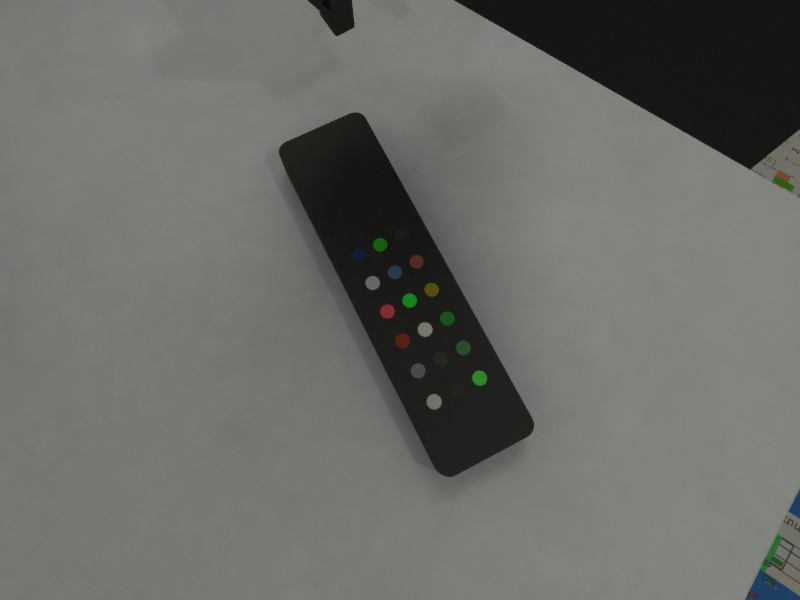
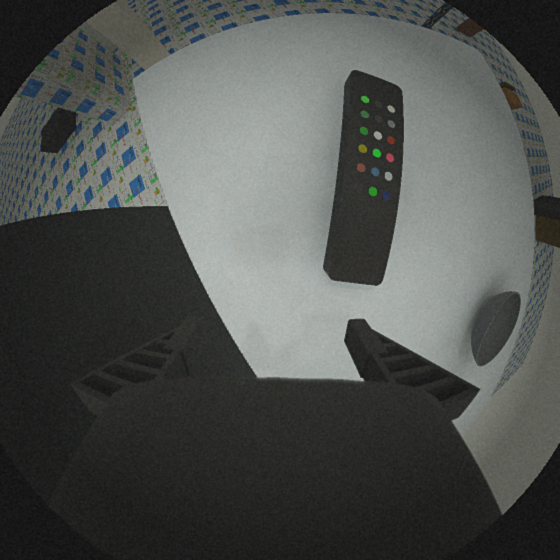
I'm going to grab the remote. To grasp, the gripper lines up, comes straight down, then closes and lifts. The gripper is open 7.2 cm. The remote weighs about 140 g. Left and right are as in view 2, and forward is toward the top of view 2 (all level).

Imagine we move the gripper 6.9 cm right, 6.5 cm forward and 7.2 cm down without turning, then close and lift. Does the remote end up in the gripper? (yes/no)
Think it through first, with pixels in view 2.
Open fingertips: (319, 201) and (399, 211)
Their height above the table: 0.7 cm
Way in: clear.
The fingers overlap it by 1.3 cm from their tips.
Width at the pads: 5.0 cm
Once gripped, the pads press on it about 5° from head-on.
Weight: about 140 g
Center of mass: (370, 169), 3.1 cm horizontally from the middle of where it's gripped
The pads can hold that.
Answer: yes

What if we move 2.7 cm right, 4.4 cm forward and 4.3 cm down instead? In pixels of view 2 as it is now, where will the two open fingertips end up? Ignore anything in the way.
(262, 232) and (369, 237)

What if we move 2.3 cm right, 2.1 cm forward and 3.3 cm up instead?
(231, 331) and (428, 325)

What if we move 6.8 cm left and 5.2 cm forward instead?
(95, 238) and (201, 227)

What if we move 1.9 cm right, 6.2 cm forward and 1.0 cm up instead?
(228, 198) and (406, 211)
